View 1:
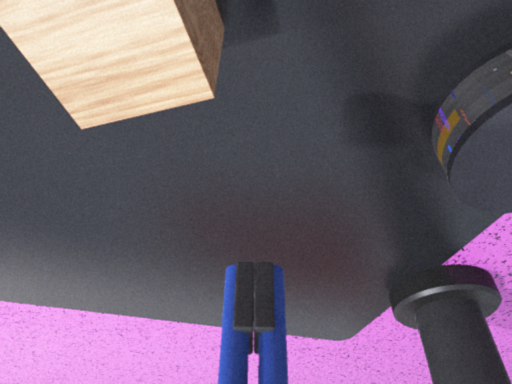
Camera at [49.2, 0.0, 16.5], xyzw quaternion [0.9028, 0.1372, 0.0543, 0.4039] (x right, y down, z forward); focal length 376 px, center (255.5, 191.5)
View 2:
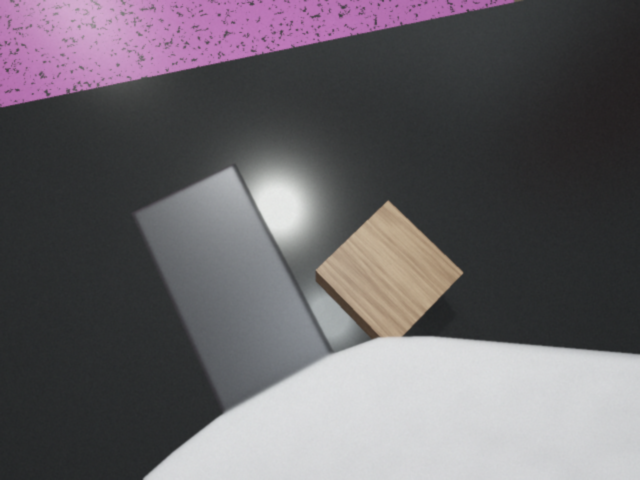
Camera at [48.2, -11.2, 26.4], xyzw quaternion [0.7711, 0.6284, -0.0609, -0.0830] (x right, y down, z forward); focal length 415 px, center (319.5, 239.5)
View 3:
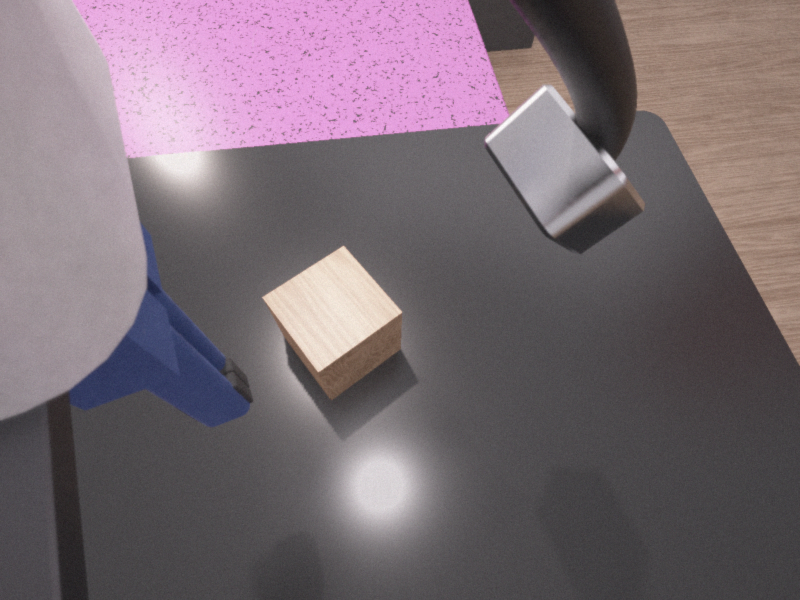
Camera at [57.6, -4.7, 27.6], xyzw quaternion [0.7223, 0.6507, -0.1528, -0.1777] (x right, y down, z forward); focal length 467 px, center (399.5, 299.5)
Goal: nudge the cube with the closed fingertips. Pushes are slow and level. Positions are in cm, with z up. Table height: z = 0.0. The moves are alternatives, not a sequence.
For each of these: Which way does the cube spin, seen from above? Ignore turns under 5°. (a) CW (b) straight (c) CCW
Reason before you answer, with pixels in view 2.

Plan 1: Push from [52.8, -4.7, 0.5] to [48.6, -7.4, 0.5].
Center of mass: [381, 277]
Path: [438, 382] to [377, 320]
Looking along the push, its line passes 1.7 cm left of the center of mass.
Pushing on the left turns it clockwise.
Answer: a

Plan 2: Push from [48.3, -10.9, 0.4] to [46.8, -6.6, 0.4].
Center of mass: [381, 277]
Path: [319, 327] to [383, 289]
Looking along the push, its line passes 0.7 cm right of the center of mass.
Pushing on the right turns it counterclockwise.
Answer: c

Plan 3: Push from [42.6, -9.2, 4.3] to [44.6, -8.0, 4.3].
Center of mass: [381, 277]
Path: [330, 216] to [359, 247]
Looking along the push, its line passes 0.1 cm right of the center of mass.
That leaves almost no lever to turn it.
Answer: b
